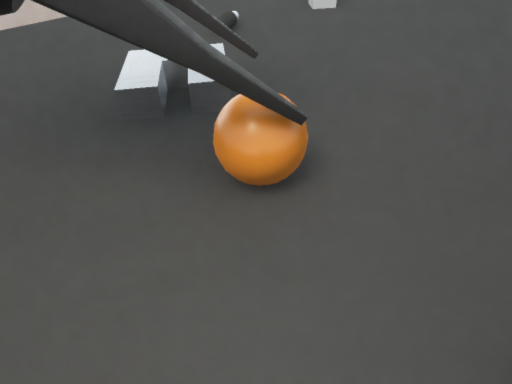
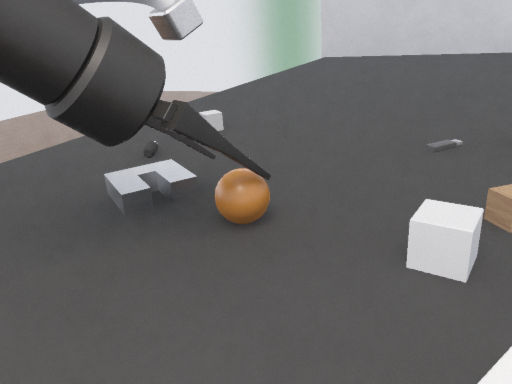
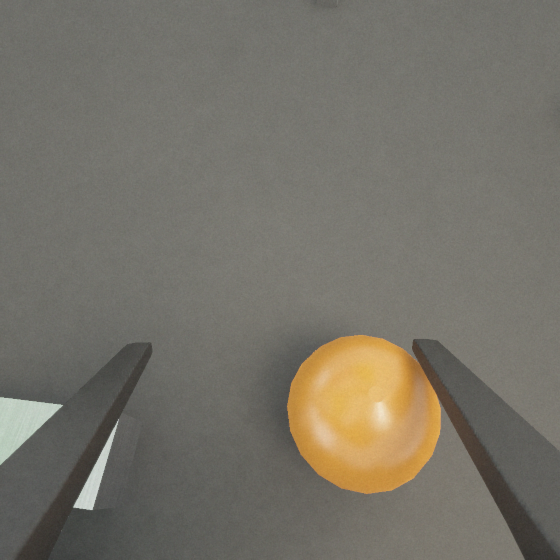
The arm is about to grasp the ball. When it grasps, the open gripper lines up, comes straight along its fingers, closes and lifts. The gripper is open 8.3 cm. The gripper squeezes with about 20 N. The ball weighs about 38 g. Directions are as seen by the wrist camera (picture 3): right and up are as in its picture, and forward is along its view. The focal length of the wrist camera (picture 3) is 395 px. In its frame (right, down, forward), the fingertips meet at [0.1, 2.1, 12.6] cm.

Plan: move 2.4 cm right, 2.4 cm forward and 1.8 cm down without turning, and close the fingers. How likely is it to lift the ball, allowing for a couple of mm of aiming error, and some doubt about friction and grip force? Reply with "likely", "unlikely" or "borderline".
likely

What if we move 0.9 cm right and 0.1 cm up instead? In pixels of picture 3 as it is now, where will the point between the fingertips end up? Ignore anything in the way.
[309, 343]

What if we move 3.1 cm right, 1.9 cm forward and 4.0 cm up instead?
[366, 227]

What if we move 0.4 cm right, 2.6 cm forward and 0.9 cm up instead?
[292, 312]

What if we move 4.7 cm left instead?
[134, 345]

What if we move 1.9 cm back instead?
[282, 357]

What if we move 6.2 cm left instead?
[86, 345]

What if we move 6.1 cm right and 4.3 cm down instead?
[472, 480]
